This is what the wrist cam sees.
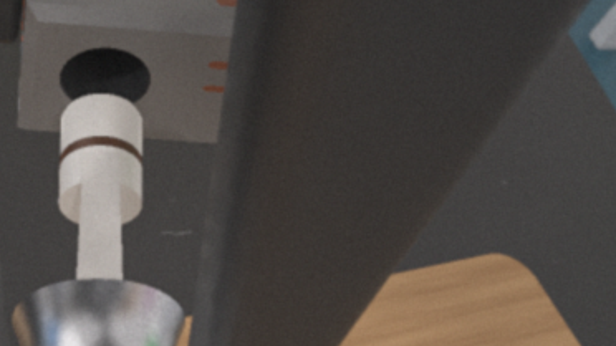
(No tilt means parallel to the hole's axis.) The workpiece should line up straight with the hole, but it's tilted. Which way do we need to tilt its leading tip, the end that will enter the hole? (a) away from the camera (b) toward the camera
a
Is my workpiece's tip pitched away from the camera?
No.
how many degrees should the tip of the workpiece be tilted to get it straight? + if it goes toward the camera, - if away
-3°
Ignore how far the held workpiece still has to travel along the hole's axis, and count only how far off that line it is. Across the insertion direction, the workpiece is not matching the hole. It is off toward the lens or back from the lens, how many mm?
Toward the lens, 2 mm.
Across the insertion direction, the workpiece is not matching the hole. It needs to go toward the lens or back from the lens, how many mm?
Back from the lens, 2 mm.
